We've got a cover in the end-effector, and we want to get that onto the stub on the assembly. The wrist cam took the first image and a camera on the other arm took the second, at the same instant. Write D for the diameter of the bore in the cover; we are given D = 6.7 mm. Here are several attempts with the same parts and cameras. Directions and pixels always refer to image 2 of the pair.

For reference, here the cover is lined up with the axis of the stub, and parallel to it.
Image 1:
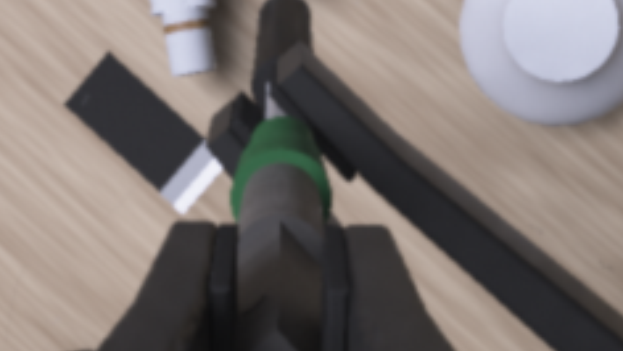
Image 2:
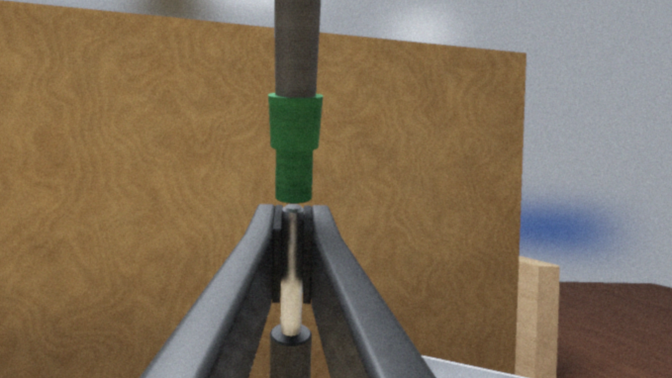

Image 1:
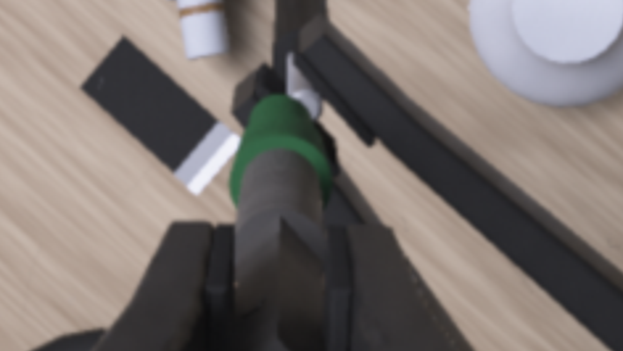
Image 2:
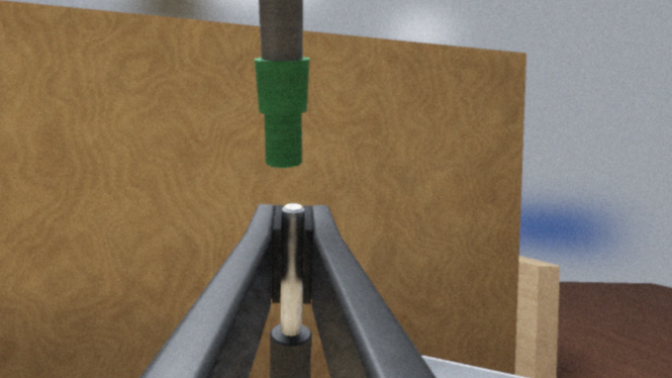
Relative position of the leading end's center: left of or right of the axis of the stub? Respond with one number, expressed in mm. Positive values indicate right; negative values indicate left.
-2.9

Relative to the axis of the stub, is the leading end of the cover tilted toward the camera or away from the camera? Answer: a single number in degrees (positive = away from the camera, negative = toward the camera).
+2.2
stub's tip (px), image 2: (293, 206)
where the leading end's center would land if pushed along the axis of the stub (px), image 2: (283, 203)

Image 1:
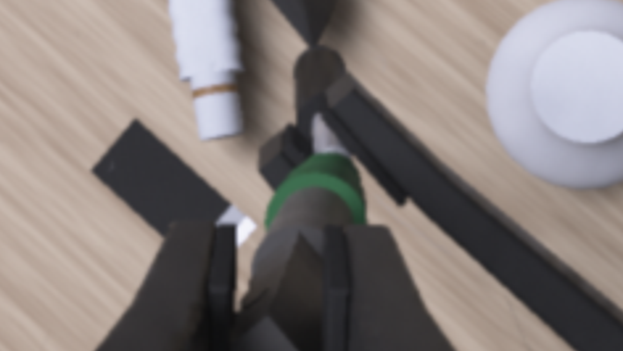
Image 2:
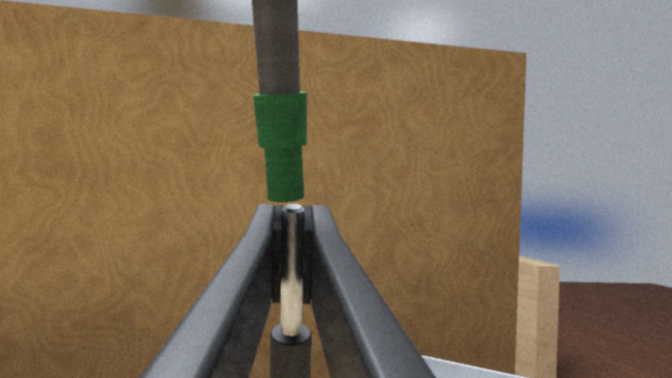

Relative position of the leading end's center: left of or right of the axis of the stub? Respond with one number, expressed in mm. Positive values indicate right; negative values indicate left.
-2.1

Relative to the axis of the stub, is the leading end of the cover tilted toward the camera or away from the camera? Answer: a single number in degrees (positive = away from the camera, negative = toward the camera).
-3.9
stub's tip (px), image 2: (293, 206)
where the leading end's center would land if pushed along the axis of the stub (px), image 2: (285, 207)

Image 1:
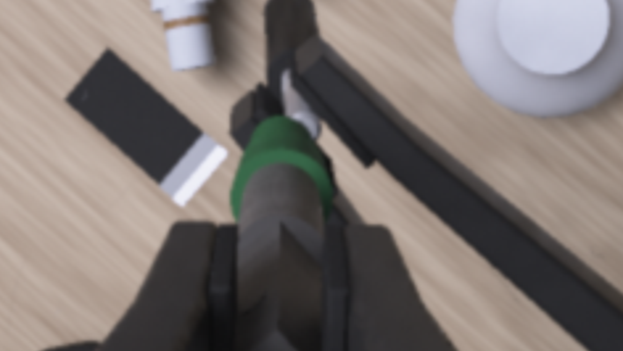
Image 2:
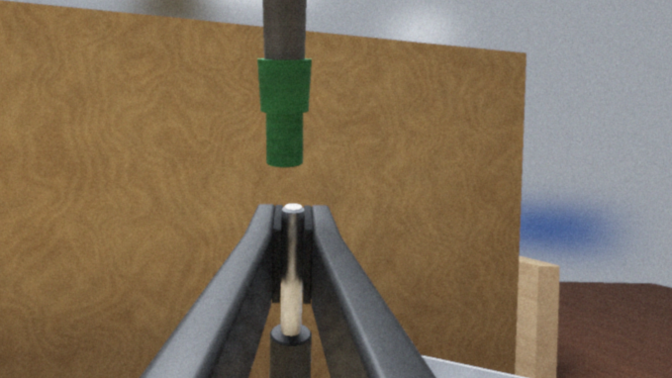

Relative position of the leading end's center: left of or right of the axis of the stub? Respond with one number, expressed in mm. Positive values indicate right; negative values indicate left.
-2.7

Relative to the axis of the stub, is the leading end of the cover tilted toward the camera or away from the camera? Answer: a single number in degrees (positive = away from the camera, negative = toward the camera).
-0.9
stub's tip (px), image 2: (293, 206)
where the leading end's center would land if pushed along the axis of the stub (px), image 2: (284, 203)
